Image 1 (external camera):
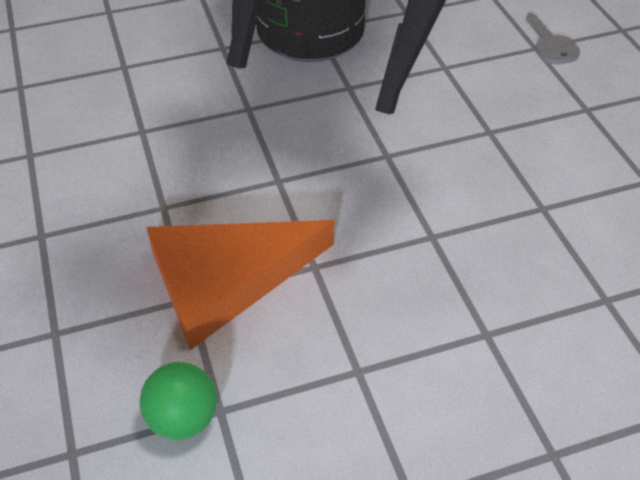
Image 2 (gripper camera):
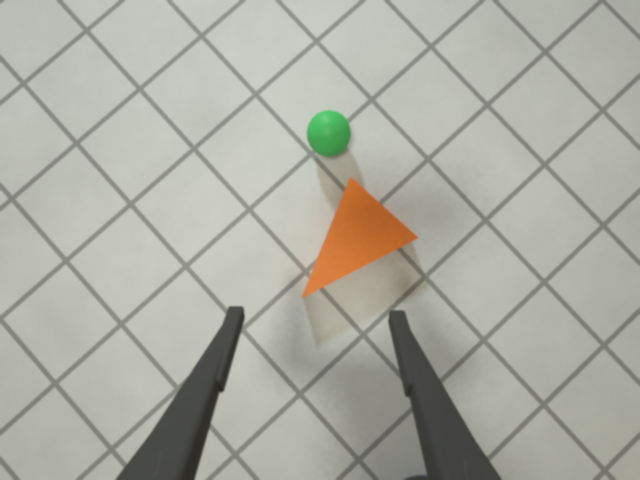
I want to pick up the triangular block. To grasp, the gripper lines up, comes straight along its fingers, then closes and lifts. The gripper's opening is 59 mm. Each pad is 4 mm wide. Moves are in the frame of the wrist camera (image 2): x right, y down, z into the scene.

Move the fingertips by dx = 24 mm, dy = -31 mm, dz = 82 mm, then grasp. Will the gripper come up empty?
Yes

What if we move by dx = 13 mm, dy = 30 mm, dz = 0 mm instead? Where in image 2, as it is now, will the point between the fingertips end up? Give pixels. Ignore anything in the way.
[347, 386]

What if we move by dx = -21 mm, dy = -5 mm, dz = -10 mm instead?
[260, 307]
